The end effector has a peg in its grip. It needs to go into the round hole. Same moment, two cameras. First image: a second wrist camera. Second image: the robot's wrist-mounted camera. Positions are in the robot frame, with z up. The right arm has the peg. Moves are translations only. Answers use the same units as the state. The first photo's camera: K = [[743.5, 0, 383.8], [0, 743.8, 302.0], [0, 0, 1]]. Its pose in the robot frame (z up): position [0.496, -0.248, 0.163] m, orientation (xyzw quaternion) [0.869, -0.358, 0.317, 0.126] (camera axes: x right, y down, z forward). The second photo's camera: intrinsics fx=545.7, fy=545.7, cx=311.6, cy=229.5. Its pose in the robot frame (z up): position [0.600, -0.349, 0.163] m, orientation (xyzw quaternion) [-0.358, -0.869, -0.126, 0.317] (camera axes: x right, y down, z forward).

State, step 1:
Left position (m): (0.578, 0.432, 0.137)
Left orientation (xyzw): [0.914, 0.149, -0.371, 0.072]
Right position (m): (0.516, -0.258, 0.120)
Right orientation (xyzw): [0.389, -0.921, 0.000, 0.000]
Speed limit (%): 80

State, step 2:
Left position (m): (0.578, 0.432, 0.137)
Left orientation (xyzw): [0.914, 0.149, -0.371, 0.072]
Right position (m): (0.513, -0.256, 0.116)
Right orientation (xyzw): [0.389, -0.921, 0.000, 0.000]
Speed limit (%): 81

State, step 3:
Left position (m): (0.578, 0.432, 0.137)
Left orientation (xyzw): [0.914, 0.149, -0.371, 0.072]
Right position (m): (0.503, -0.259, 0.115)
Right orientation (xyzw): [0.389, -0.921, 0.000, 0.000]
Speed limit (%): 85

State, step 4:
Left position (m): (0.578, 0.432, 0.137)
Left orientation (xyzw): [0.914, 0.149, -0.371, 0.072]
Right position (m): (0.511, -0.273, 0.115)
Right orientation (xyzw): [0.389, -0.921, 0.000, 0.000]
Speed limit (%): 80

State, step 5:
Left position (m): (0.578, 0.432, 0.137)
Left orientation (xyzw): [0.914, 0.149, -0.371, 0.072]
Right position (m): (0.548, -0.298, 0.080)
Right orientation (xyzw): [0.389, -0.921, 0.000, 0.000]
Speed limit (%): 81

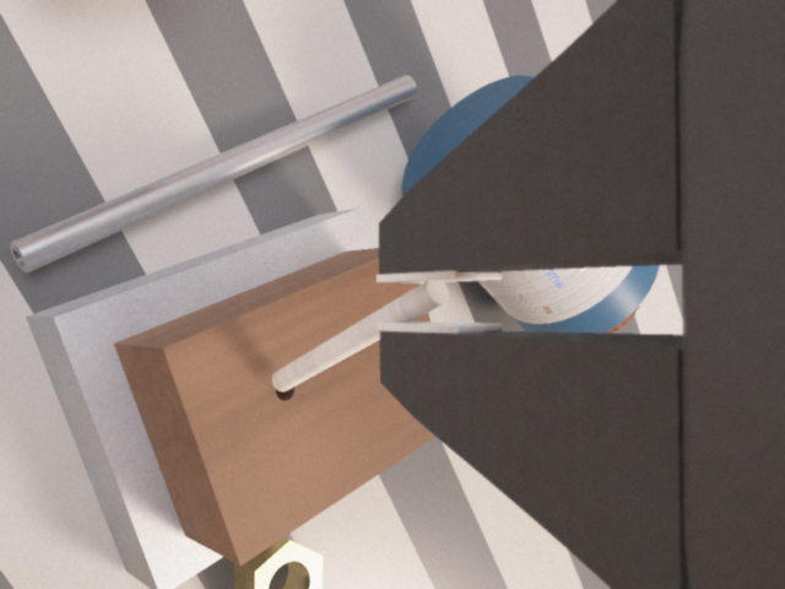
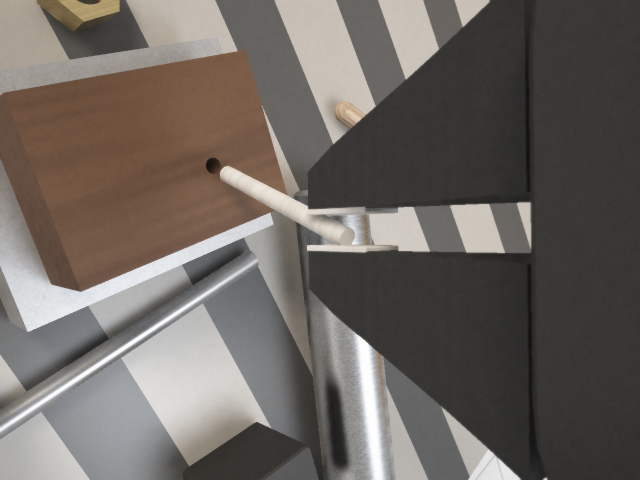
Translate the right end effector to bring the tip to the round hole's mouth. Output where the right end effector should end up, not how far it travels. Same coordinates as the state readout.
(0.548, -0.301, 0.077)
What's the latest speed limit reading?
81%
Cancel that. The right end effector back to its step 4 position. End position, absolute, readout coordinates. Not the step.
(0.511, -0.273, 0.115)
